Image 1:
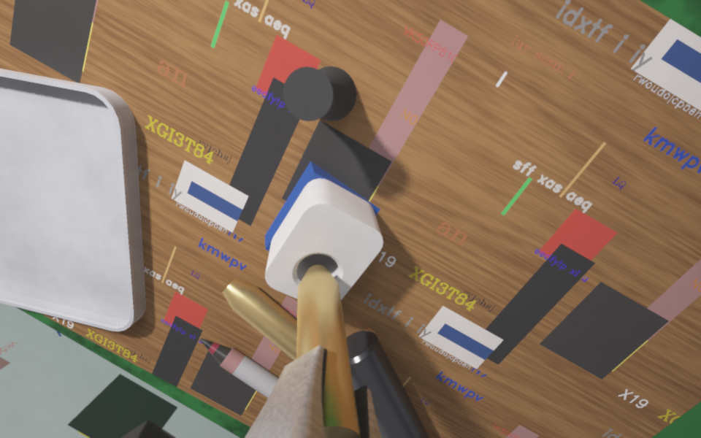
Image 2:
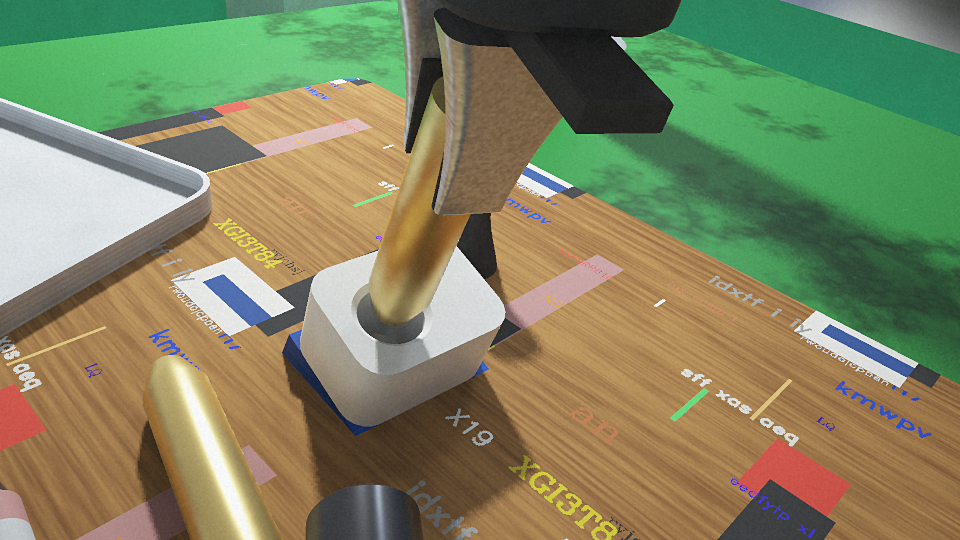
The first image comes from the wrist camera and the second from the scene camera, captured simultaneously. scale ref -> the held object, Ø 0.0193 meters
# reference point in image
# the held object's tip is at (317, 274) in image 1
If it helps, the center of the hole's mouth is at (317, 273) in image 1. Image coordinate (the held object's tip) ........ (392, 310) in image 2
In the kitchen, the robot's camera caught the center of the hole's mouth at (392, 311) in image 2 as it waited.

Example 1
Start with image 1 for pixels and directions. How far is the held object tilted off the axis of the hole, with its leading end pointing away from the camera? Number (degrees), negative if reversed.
-0.9
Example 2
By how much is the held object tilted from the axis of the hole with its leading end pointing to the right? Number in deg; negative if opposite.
-1.7
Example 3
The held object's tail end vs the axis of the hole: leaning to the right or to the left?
Right
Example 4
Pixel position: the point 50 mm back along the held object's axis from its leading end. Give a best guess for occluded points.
(323, 359)
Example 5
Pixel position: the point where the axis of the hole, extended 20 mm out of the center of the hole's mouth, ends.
(318, 301)
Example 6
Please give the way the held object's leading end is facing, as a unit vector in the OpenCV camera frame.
[-0.12, -0.49, 0.86]
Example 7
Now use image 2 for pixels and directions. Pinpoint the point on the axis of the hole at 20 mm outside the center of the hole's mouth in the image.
(407, 268)
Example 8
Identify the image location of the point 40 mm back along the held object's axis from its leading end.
(426, 221)
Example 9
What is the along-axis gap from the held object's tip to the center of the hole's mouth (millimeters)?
0.3 mm
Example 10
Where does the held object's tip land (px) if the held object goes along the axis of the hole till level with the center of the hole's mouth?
(392, 311)
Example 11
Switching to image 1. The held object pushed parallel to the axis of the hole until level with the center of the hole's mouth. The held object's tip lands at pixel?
(317, 273)
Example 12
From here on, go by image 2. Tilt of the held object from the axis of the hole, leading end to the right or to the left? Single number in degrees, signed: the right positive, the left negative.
-1.5
